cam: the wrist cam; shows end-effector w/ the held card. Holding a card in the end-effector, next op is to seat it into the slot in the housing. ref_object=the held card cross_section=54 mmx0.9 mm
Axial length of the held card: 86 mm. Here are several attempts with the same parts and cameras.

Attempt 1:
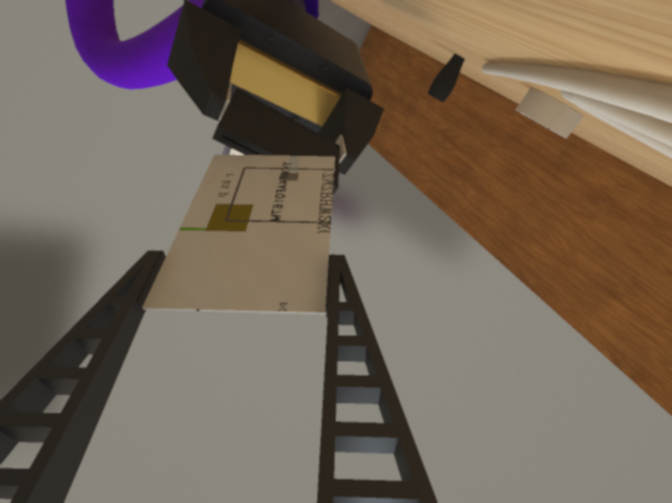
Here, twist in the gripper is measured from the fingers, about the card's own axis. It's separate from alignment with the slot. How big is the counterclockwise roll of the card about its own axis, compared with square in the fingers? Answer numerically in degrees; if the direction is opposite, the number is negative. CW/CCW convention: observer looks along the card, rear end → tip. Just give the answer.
0
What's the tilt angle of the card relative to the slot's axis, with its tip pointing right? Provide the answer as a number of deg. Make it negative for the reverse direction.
0
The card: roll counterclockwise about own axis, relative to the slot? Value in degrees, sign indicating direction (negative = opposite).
31
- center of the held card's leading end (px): (274, 156)
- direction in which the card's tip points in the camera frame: [0.03, -0.72, 0.70]

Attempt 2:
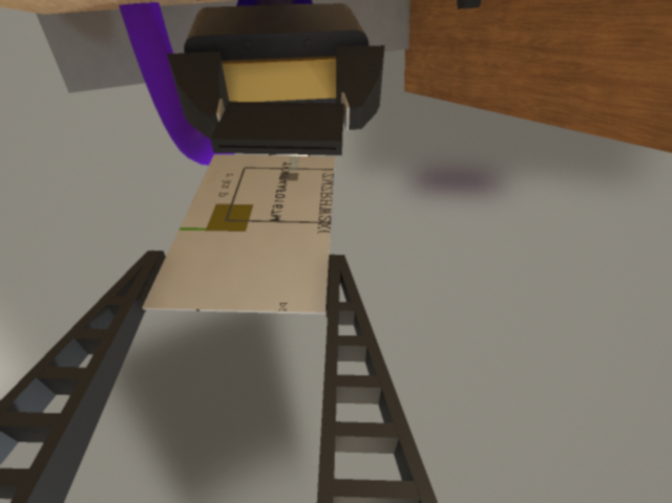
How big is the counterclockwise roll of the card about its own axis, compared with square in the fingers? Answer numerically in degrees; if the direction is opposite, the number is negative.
0
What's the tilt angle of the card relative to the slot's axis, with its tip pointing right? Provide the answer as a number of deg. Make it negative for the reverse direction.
0
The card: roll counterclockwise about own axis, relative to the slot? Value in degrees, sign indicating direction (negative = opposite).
0
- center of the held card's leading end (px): (274, 156)
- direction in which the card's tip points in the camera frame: [0.03, -0.72, 0.70]
